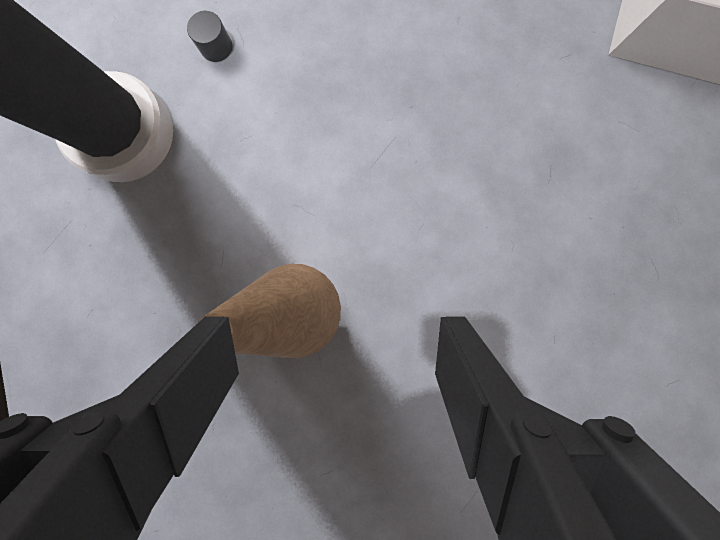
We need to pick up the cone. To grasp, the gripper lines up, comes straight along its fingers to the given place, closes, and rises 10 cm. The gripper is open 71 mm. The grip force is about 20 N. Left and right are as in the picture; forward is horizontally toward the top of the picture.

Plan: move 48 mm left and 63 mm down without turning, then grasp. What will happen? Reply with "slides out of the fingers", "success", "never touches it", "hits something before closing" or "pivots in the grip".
success
